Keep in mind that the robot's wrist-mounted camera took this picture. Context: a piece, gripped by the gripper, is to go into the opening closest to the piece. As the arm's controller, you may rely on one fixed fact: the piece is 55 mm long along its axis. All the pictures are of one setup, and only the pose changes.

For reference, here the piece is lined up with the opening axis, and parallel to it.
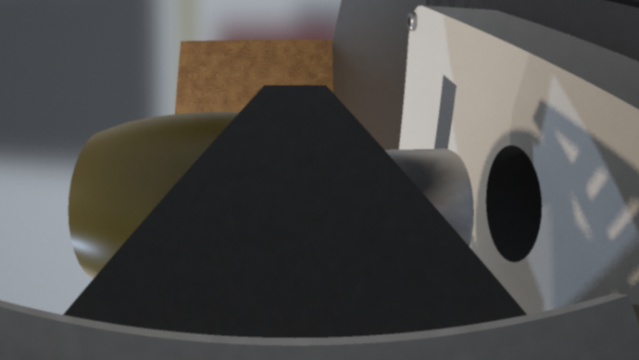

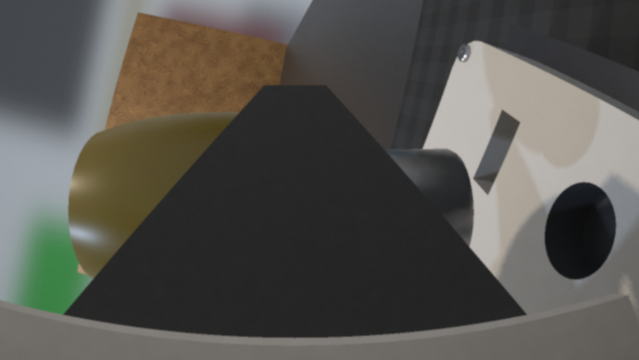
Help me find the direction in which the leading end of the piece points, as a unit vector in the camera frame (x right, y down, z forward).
[1.00, 0.00, 0.00]

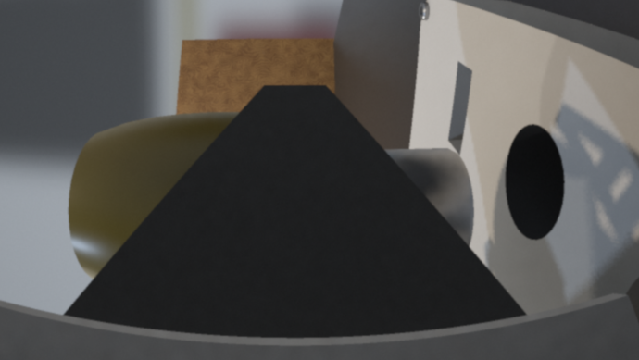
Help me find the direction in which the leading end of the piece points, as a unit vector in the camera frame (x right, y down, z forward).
[1.00, 0.00, 0.00]
